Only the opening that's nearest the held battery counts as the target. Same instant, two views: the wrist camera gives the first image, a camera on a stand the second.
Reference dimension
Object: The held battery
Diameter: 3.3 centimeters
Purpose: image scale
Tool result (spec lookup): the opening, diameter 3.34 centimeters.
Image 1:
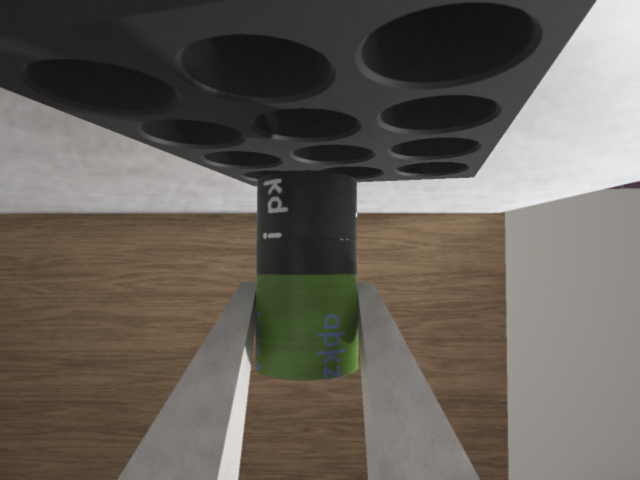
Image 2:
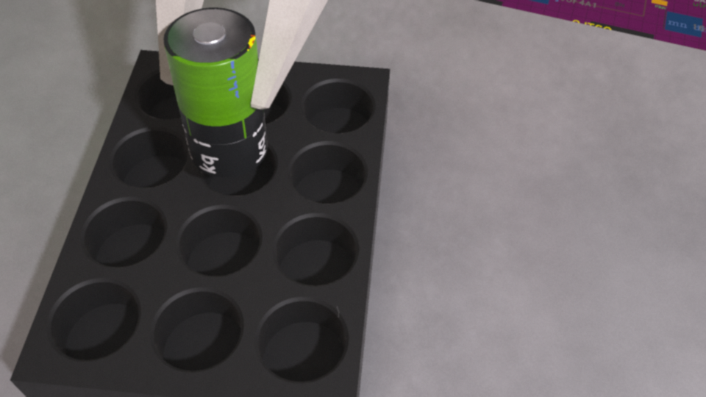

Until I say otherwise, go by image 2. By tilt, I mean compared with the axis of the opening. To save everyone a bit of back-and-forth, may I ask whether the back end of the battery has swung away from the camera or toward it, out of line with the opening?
Away
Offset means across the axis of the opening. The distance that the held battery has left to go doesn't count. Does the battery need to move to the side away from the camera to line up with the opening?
Yes
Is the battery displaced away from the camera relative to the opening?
No
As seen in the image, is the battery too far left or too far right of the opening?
Too far left
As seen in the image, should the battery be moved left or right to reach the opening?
Right
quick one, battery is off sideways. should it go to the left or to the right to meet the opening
to the right
